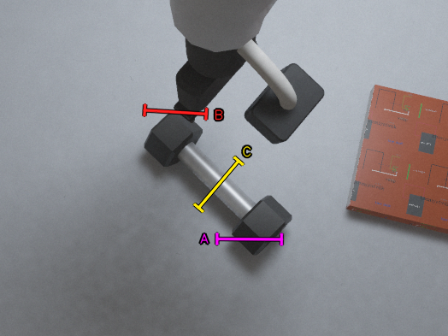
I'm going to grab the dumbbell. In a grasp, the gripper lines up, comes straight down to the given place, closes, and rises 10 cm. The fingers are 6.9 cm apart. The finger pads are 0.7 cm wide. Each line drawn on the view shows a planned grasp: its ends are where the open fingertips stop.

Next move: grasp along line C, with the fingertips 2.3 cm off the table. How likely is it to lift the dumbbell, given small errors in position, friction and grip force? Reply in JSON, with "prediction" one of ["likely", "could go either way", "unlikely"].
{"prediction": "likely"}
